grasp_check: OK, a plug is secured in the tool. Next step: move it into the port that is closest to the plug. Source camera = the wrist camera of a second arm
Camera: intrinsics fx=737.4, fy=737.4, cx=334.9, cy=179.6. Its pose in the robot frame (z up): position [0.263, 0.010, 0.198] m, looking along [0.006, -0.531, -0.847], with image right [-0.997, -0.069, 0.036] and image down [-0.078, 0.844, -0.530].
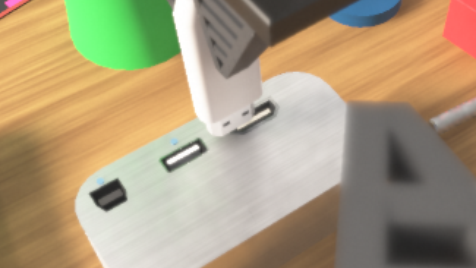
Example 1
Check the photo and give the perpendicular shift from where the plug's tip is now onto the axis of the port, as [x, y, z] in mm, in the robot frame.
[-4.9, -4.7, 0.0]
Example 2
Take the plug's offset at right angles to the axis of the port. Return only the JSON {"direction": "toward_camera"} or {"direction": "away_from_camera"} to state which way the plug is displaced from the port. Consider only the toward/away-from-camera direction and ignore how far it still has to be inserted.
{"direction": "toward_camera"}
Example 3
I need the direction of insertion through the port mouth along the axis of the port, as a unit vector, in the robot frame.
[0.00, 0.00, -1.00]
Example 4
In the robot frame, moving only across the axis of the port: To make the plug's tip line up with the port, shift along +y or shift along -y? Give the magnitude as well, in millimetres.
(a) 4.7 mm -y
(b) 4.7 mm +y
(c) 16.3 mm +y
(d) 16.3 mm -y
a
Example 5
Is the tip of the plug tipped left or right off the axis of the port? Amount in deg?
right, 1 degree
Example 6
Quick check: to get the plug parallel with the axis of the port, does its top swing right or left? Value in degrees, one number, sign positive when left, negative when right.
-1
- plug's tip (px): [233, 123]
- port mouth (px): [253, 117]
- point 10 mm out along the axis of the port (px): [251, 95]
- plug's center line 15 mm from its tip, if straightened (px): [228, 89]
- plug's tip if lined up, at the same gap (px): [252, 111]
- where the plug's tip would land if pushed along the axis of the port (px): [233, 129]
